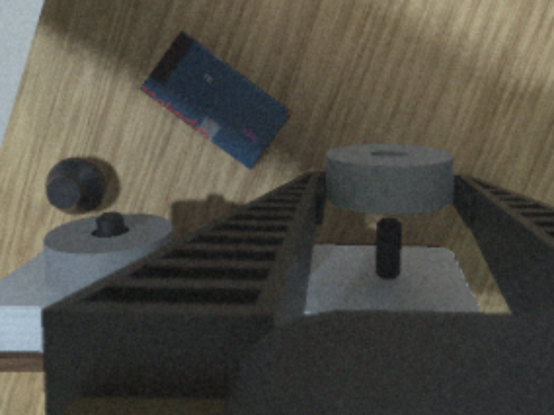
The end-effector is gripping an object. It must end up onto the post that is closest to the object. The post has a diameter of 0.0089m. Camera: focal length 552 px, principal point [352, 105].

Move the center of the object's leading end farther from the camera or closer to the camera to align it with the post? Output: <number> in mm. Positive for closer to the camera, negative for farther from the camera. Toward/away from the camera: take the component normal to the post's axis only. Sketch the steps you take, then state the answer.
Leading end at [388, 197], post at [389, 220]
Gap along the axis ≈ 11.6 mm
Pushed straight on, it lands at [387, 231]
Its miss has a component of 11.4 px closer to the camera
Scale that way ≈ 0.99 px/mm
Offset = 11.4 / 0.99 = 11.5 mm
So: -11.5
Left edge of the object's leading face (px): [326, 195]
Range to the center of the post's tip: 19.5 cm
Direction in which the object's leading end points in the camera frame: [-0.01, 1.00, 0.09]
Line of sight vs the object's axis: 76°
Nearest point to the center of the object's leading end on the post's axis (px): [390, 187]
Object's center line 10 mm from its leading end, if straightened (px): [389, 166]
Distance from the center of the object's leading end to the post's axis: 11.5 mm
